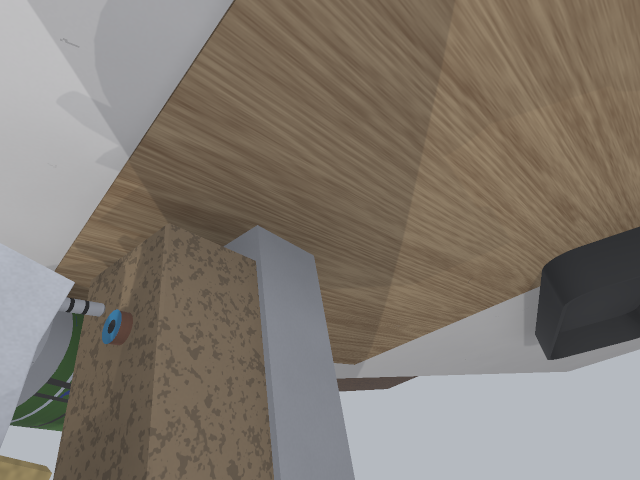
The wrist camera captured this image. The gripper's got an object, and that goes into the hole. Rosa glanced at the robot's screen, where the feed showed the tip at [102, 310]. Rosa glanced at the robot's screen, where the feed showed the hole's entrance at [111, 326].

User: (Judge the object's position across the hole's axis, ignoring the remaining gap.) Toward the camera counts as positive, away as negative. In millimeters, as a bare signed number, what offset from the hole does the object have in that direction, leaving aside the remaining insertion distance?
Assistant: -4

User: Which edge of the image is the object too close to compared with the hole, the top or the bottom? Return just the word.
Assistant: top

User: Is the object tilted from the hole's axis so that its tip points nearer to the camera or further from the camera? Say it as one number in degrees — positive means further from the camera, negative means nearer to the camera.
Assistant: 1

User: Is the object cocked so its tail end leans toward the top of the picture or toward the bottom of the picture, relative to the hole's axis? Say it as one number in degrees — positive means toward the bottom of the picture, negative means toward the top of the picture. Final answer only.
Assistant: 3

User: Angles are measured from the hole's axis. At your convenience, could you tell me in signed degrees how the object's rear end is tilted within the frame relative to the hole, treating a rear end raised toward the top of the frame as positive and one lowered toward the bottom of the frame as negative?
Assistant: -3°
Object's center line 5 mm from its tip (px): [82, 307]
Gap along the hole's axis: 2 mm
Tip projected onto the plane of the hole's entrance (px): [110, 311]
